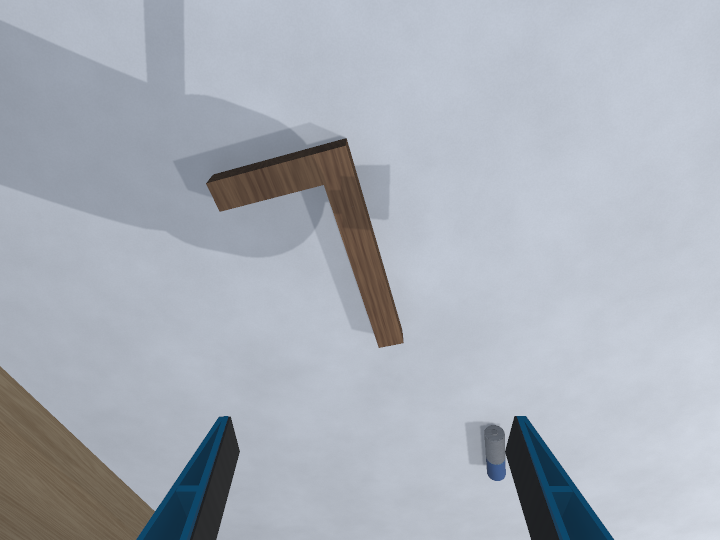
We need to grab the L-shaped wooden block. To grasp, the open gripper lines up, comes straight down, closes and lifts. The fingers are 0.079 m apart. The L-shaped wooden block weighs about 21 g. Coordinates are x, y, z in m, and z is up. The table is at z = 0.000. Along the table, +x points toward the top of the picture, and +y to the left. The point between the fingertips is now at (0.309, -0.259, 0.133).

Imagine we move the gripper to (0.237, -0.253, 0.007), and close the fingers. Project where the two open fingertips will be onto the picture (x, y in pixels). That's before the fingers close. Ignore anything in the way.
(293, 335) and (421, 334)

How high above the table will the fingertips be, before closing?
0.007 m

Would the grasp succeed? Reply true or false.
true
